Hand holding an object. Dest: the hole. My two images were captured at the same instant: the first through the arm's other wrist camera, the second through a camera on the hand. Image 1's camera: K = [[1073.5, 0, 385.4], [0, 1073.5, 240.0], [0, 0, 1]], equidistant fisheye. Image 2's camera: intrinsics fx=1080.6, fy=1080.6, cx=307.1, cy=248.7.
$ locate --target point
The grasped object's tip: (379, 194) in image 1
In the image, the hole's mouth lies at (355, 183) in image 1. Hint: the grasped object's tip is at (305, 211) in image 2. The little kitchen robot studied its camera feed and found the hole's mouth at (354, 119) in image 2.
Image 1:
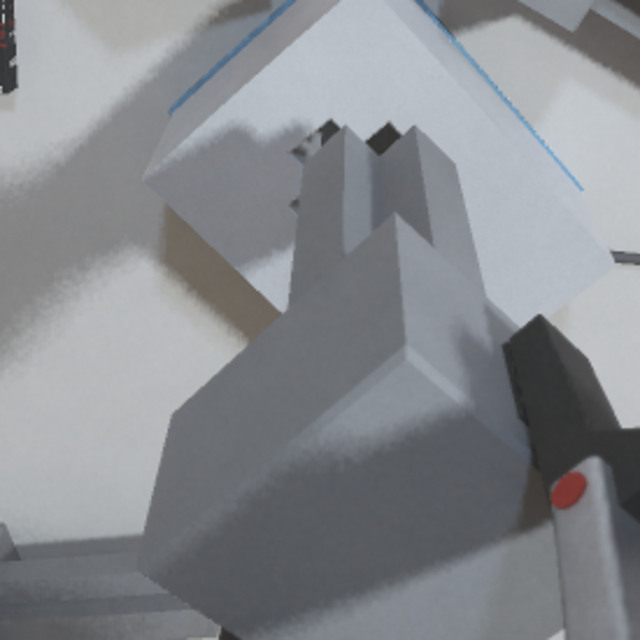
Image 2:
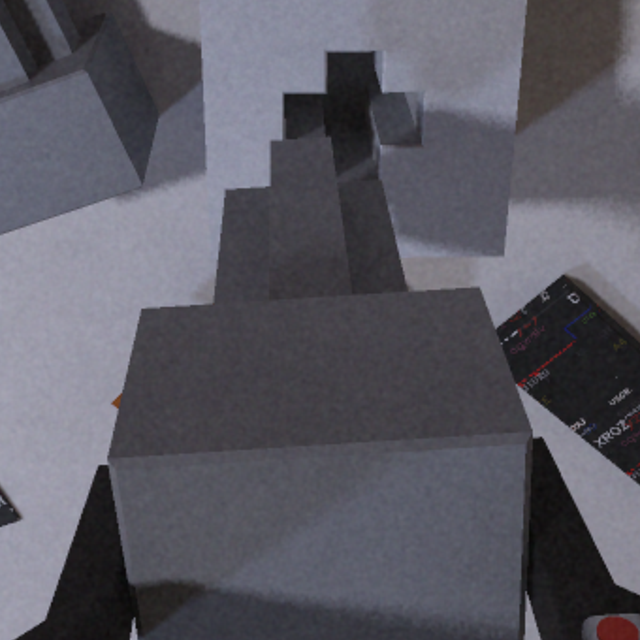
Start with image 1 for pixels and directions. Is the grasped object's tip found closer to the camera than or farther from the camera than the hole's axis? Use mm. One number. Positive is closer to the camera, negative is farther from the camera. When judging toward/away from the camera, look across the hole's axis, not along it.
14.5
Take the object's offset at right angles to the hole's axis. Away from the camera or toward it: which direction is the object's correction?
Away from the camera.
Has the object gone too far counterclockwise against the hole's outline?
Yes
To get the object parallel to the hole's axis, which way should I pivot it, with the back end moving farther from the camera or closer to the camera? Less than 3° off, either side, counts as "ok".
ok
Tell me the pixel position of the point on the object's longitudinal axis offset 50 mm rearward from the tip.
(385, 299)
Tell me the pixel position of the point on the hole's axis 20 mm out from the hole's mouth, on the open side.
(355, 213)
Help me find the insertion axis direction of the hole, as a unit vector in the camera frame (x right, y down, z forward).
[-0.03, -0.43, 0.90]
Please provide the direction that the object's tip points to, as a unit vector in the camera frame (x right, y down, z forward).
[-0.03, -0.43, 0.90]
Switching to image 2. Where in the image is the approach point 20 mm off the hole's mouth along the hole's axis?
(359, 146)
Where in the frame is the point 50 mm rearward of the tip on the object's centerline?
(311, 317)
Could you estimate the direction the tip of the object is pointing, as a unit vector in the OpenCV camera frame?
[-0.03, -0.43, 0.90]
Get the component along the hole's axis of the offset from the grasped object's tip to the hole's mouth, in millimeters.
42.6 mm
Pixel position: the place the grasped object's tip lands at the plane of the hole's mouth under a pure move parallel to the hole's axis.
(301, 146)
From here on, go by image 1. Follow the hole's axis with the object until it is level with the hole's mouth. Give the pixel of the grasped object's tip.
(375, 132)
